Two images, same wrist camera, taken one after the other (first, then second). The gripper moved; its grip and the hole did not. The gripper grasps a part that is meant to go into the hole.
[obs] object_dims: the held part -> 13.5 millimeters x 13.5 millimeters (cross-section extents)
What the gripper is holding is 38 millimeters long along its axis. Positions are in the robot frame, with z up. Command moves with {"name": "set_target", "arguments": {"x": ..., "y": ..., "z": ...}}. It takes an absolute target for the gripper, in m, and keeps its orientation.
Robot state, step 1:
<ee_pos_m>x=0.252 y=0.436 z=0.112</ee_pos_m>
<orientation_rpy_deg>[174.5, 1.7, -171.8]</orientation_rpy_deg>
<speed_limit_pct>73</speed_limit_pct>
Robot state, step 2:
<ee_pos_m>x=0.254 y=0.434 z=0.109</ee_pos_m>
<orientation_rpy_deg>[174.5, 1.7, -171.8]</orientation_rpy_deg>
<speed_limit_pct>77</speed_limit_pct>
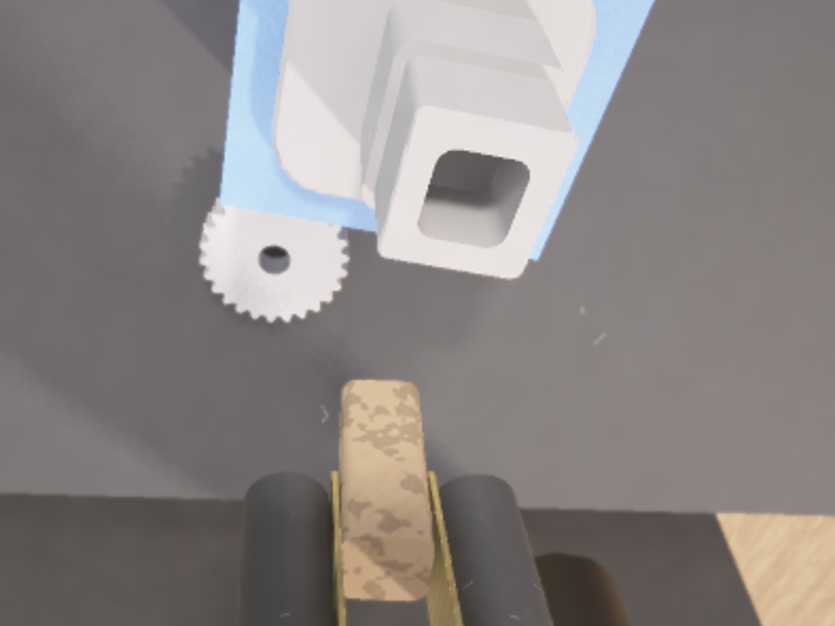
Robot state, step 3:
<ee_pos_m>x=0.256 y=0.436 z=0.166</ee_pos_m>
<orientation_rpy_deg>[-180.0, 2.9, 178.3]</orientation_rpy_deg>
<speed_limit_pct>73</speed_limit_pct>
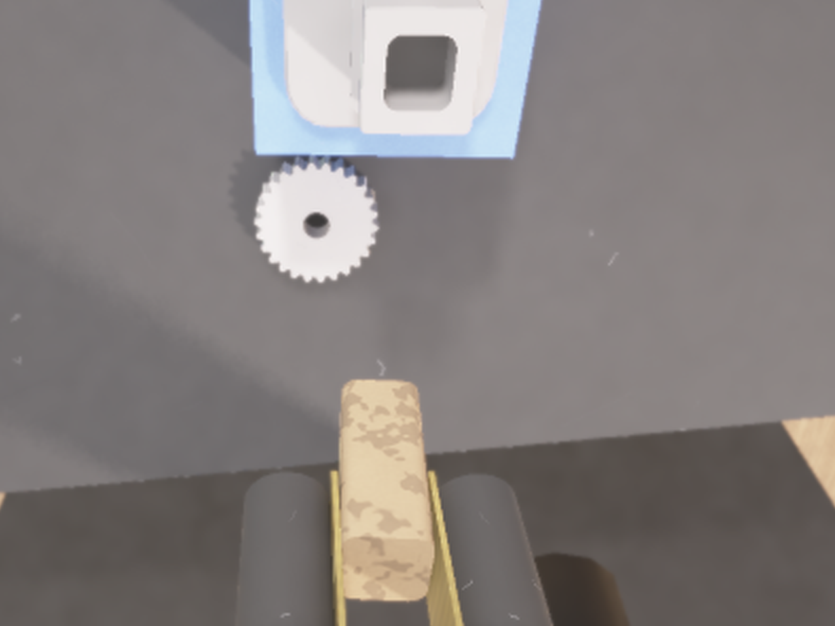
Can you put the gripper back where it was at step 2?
{"name": "set_target", "arguments": {"x": 0.254, "y": 0.434, "z": 0.109}}
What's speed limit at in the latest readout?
73%
